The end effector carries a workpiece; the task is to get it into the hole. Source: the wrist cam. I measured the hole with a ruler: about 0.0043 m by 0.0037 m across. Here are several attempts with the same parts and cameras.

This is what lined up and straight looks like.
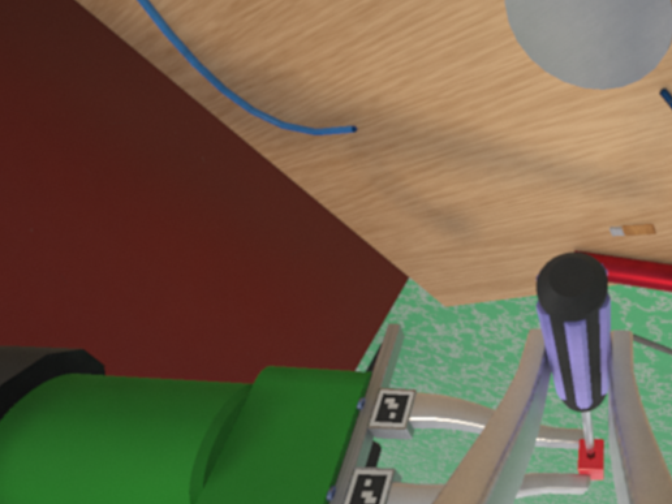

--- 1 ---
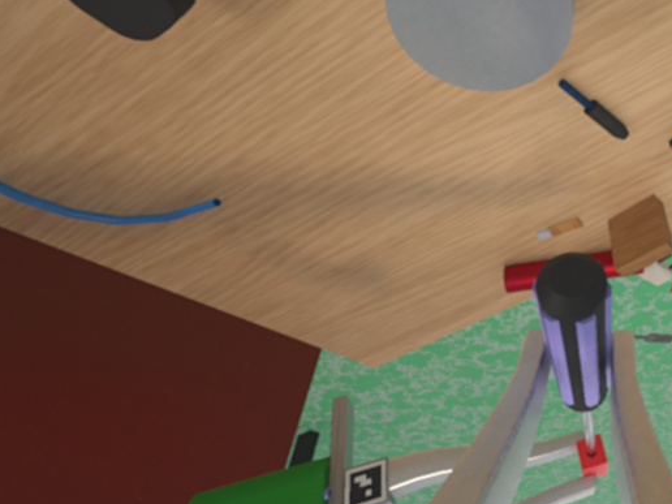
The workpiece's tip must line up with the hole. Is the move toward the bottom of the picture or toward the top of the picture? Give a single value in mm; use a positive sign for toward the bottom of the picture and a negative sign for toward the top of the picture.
+0.1

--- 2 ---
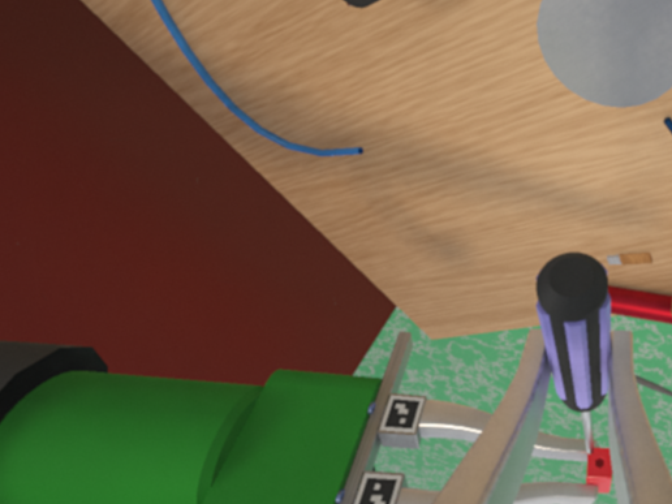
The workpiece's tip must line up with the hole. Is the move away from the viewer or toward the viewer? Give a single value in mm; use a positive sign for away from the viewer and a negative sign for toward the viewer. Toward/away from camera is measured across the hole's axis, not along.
-0.8

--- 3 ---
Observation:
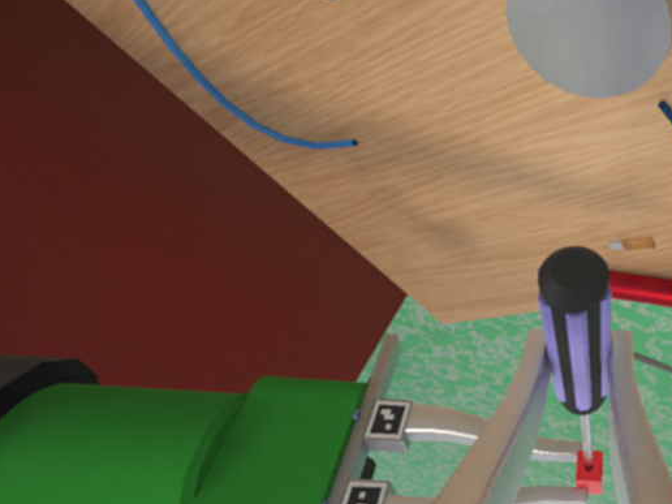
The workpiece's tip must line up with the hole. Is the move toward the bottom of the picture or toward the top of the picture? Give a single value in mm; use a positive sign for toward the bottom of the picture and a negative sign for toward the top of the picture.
+0.1

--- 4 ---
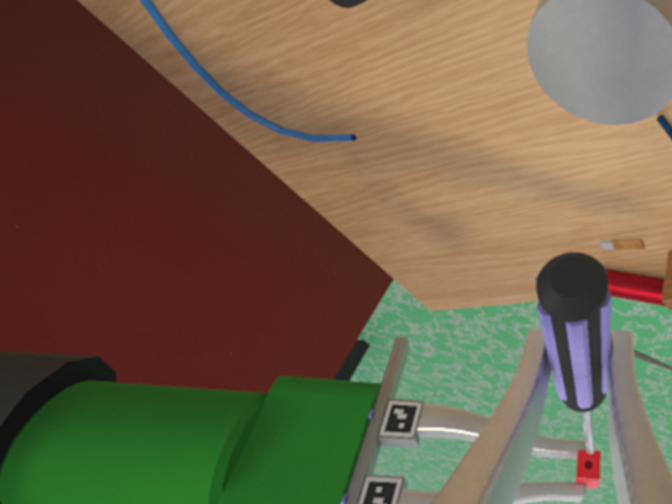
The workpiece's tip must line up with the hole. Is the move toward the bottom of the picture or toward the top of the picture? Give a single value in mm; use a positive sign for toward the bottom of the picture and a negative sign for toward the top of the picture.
0.0

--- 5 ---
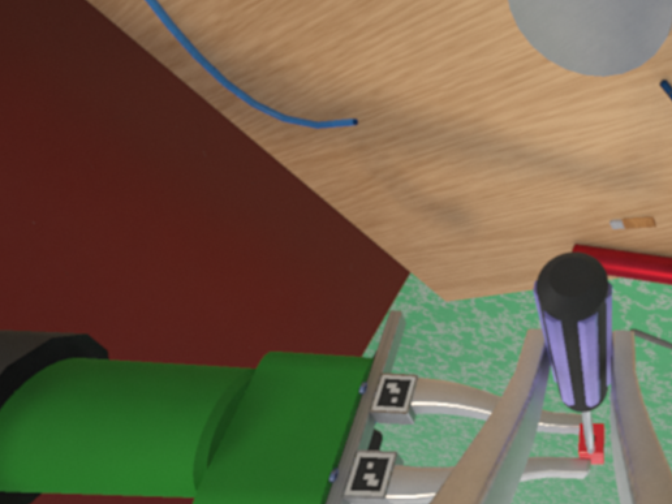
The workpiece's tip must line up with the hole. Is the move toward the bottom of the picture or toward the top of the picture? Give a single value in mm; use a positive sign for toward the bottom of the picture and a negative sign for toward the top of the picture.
-5.7

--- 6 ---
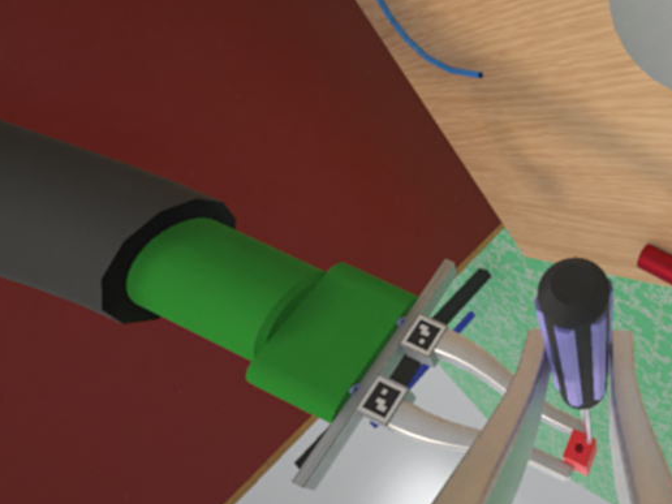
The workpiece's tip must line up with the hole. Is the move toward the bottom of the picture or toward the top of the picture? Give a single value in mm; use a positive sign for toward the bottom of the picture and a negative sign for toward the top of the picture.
+1.9

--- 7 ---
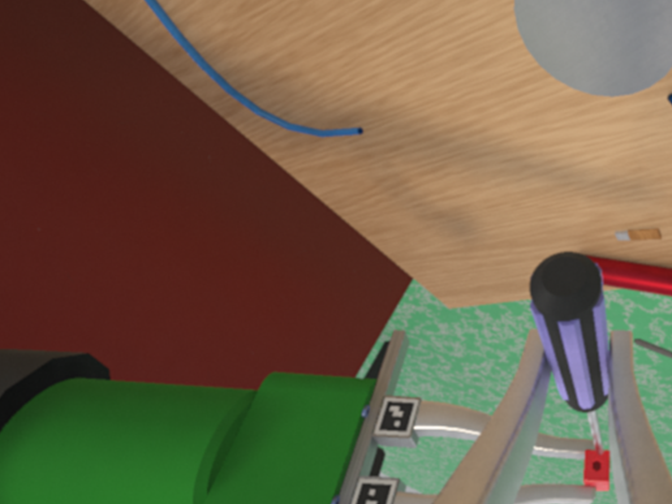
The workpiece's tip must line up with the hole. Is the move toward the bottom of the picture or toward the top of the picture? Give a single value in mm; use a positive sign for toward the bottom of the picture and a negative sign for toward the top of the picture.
+3.9
